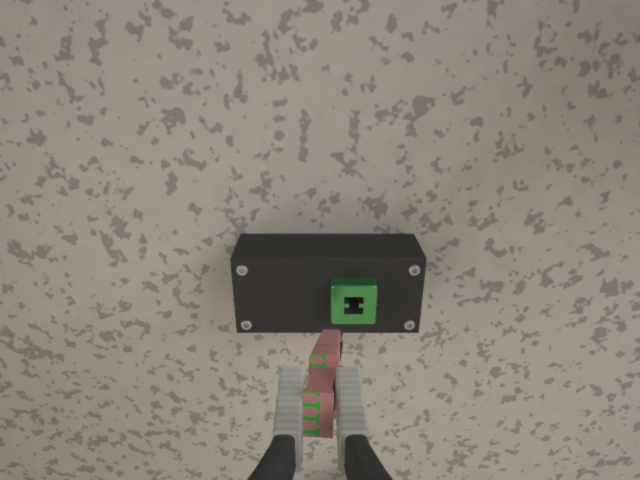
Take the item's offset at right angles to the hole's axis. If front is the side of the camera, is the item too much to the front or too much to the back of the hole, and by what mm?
Too much to the back, 3.4 mm.

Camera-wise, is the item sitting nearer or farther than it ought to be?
farther

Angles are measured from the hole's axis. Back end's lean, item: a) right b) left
b

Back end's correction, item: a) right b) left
a

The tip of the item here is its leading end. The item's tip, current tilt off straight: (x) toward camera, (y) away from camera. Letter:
y

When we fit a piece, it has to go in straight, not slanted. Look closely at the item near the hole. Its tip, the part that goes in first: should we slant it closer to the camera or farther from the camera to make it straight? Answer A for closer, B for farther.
A

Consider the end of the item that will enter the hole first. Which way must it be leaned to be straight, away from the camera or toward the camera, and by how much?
Toward the camera, 19°

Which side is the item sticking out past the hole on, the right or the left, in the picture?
left

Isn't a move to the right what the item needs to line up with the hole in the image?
Yes
